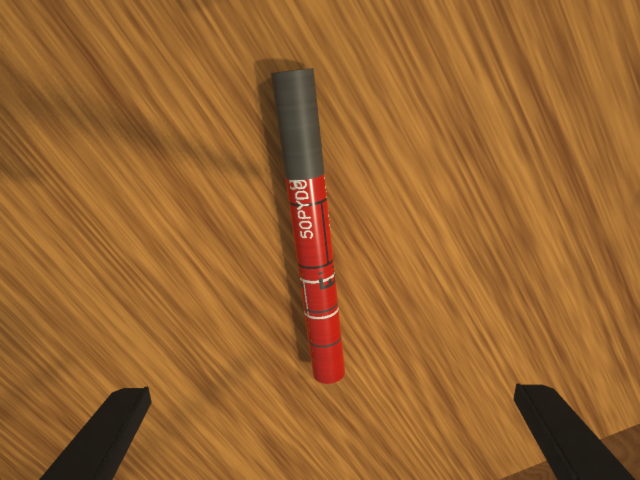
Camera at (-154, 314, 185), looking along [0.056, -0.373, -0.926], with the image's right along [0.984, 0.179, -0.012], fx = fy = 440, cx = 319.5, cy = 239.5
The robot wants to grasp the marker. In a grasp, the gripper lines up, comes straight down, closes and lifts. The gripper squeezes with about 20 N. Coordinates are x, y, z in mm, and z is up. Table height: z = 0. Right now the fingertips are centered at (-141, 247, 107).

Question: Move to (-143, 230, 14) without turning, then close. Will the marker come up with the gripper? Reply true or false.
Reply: false

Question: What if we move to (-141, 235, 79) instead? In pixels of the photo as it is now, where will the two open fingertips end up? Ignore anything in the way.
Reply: (183, 358) and (462, 355)

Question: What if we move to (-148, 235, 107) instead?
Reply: (116, 428) and (466, 425)
